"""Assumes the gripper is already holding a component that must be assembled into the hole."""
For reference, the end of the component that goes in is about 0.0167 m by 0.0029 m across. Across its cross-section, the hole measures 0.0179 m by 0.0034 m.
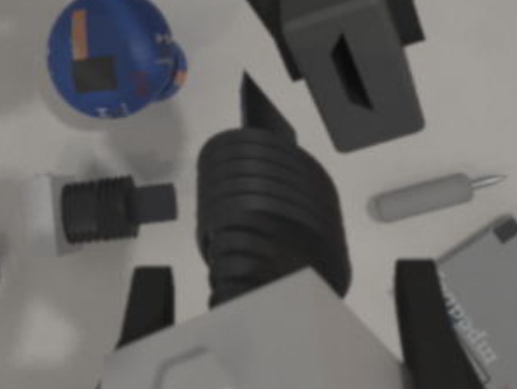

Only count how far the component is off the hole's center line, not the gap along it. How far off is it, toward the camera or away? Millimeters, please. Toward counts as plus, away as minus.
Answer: -3.6 mm
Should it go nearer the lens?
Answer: Yes
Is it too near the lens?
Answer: No
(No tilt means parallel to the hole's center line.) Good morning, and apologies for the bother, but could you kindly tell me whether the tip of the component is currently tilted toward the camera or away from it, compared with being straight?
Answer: Toward
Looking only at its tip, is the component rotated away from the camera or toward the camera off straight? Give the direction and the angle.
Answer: Toward the camera, 2.0°
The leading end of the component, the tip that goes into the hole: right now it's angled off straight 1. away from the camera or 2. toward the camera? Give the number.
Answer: 2
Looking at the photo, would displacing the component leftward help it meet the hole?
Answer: No
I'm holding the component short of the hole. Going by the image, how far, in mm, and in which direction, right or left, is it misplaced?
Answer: 14.6 mm, left
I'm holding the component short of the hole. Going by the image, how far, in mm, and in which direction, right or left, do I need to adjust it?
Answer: 14.6 mm, right
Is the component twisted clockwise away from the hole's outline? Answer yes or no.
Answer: No
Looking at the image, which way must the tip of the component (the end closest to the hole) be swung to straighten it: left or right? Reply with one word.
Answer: right
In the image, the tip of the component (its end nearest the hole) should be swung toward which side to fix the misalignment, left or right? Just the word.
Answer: right
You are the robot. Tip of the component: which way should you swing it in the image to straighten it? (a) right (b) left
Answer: a
